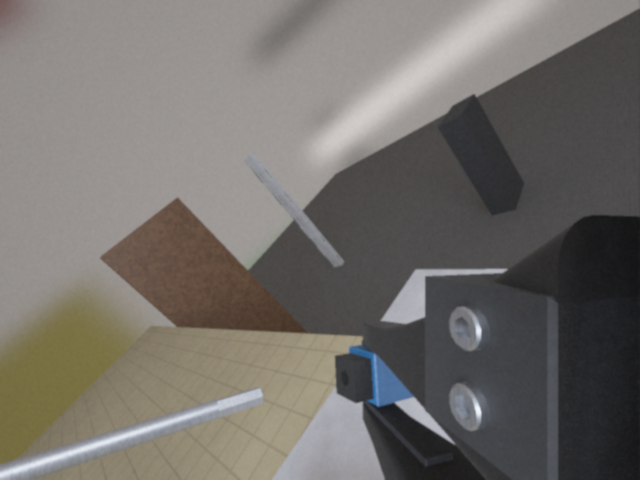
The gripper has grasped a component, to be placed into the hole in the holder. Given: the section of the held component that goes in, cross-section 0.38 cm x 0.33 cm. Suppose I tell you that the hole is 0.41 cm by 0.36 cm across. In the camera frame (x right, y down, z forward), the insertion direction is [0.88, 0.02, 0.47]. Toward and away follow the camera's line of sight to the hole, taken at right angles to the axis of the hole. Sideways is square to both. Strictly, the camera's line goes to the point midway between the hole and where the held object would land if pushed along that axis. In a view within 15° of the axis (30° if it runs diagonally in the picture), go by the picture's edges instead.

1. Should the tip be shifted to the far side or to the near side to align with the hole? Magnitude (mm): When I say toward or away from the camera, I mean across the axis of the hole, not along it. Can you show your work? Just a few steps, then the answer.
Tip at (261, 394), hole at (344, 378)
Gap along the axis ≈ 23.4 mm
Pushed straight in, it lands at (346, 377)
Its miss has a component of 1.9 px to the near side
Scale that way ≈ 1.91 px/mm
Offset = 1.9 / 1.91 = 1.0 mm
Answer: Far side, 1.0 mm
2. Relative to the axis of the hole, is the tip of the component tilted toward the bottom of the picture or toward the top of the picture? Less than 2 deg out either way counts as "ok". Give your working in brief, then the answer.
Tip at (261, 394)
30 mm back along its center line: (108, 443)
If it were straight, that would be at (108, 426)
The difference has a component of 17.5 px toward the bottom of the picture
At about 6.01 px/mm, that's 17.5 / 6.01 = 2.9 mm
Its rear end leans asin(2.9 / 30) = 6° that way, so its tip points toward the top of the picture
Answer: Up
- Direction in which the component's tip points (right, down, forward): [0.87, -0.08, 0.49]
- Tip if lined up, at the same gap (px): (260, 395)
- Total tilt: 6 deg
